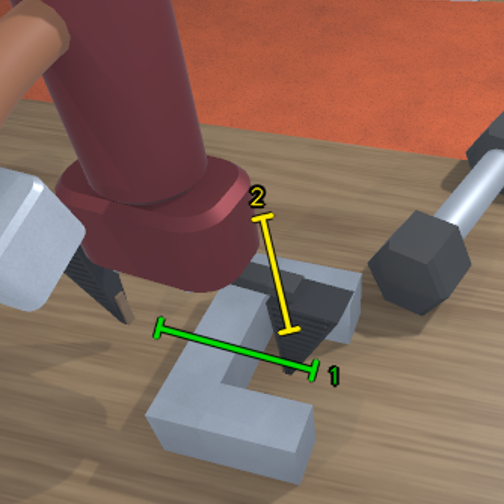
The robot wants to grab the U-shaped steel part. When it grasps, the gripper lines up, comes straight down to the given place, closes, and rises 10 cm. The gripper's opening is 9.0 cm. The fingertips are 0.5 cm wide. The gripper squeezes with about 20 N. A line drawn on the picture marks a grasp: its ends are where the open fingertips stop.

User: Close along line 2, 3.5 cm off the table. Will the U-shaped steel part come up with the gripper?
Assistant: No.
